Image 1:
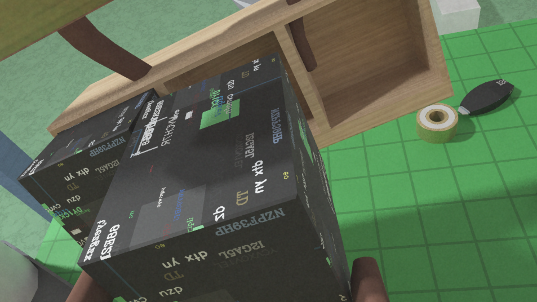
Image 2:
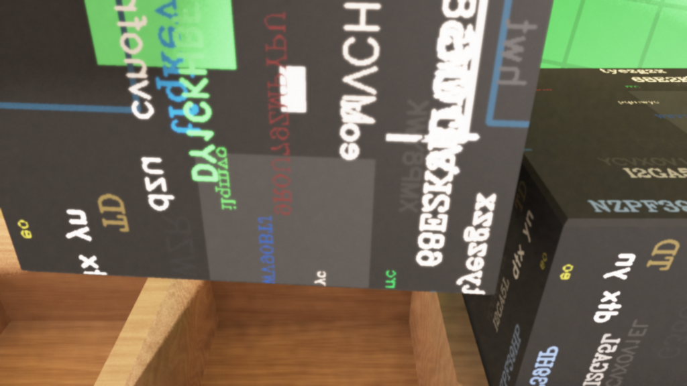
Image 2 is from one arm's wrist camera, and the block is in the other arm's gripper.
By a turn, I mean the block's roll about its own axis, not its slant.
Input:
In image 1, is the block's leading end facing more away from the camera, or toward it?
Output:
Away
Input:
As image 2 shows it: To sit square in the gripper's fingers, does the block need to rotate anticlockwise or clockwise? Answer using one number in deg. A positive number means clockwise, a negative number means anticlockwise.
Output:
23
